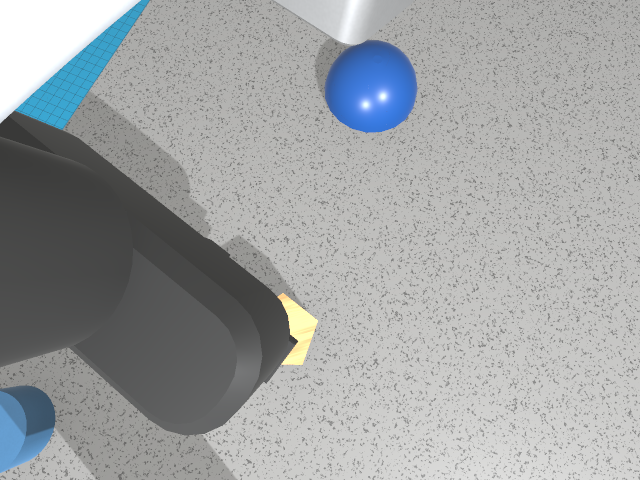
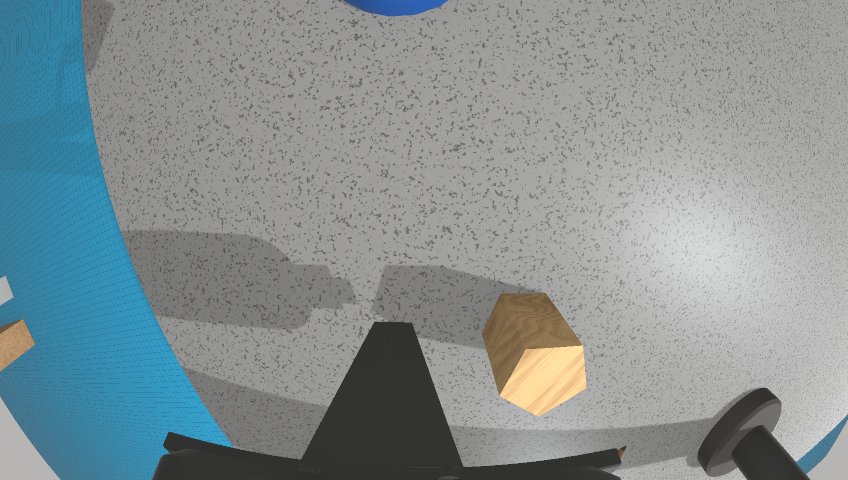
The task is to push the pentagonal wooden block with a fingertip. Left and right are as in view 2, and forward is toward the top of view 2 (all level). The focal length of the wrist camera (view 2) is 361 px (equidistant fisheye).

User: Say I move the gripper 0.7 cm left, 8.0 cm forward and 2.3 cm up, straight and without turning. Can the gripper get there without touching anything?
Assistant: Yes

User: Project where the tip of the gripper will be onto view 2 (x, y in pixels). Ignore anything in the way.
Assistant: (354, 111)

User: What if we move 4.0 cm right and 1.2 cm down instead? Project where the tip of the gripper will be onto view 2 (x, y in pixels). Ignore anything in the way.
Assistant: (491, 314)

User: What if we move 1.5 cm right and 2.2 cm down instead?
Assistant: (431, 305)

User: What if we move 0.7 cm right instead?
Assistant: (412, 330)
